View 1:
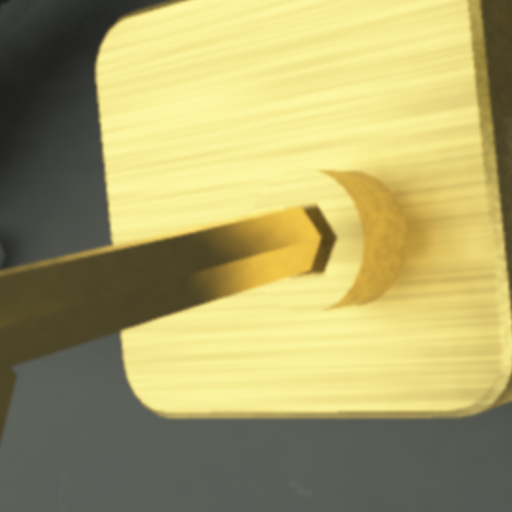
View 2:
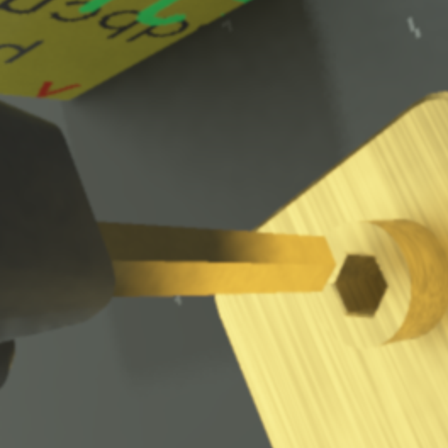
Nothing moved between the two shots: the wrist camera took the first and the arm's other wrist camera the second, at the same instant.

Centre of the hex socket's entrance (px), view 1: [303, 241]
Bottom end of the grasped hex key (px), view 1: [293, 239]
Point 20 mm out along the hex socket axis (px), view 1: [139, 251]
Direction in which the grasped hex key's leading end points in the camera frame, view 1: [0.52, -0.17, 0.84]
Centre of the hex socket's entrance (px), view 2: [358, 284]
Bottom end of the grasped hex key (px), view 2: [312, 263]
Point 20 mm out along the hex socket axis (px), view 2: [209, 303]
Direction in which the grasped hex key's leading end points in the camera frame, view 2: [0.49, 0.09, 0.87]
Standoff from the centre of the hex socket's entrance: 5.2 mm
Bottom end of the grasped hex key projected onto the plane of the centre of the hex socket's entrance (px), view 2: [346, 260]
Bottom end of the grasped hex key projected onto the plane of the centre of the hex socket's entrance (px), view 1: [329, 237]
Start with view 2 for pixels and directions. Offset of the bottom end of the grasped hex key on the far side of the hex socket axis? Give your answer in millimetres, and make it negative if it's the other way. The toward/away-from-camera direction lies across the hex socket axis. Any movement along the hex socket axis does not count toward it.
1.2
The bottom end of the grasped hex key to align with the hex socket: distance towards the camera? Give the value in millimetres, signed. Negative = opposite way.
1.2
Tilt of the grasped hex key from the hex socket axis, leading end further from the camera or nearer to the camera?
Further
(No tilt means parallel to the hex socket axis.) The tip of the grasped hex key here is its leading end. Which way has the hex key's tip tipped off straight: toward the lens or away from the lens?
Away from the lens, by 6°.
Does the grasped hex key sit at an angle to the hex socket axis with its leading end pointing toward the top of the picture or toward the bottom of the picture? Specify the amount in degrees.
Down, 4°
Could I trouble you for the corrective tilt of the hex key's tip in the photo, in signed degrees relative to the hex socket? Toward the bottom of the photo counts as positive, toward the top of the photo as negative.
-4°
